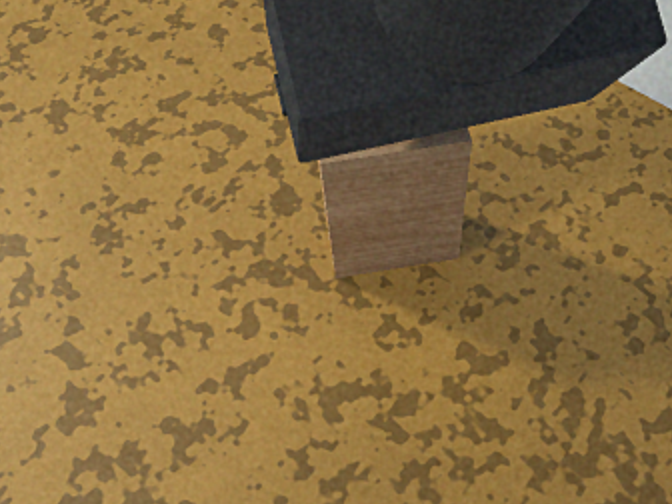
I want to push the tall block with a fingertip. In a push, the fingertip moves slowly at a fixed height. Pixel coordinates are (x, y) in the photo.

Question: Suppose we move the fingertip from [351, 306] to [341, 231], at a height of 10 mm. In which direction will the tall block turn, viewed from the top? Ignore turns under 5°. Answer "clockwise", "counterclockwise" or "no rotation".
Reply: clockwise
